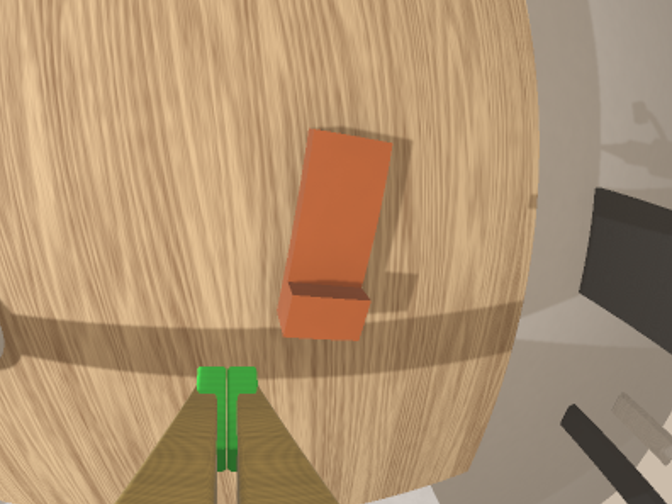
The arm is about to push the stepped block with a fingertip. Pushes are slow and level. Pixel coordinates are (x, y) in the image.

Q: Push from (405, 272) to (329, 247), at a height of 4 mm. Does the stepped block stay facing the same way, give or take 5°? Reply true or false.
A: true
